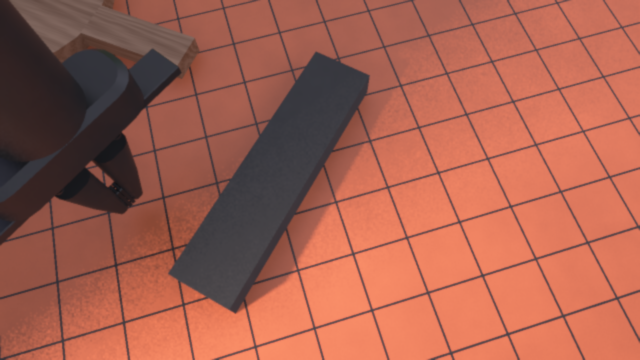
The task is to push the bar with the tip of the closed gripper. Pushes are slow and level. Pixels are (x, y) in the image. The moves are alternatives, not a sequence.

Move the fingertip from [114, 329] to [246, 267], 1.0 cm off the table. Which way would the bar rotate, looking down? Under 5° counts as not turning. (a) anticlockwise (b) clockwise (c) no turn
a

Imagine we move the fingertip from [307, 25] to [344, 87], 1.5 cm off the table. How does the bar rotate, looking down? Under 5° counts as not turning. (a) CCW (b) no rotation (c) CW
c

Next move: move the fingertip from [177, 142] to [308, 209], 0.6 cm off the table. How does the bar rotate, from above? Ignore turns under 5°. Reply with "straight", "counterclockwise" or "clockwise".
counterclockwise

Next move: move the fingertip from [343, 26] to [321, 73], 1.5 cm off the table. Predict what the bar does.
It slides along with almost no turn.

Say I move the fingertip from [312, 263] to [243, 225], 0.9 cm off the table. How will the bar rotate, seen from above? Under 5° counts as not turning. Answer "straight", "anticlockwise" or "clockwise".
clockwise

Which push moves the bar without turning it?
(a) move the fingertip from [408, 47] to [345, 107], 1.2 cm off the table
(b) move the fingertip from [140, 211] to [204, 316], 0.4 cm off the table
(a)

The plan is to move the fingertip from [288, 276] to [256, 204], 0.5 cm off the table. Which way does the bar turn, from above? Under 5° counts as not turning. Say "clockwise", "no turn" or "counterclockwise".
clockwise

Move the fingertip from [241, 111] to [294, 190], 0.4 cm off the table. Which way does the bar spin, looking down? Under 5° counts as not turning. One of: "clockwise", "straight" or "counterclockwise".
clockwise

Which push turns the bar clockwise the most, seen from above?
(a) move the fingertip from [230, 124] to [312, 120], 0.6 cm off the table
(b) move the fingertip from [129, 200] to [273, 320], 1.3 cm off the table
(a)

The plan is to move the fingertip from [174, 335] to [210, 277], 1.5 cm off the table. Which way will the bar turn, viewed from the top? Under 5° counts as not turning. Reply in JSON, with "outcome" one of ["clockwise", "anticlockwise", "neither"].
{"outcome": "neither"}

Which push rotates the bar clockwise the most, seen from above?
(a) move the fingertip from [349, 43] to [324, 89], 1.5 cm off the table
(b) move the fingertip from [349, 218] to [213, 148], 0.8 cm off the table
(b)
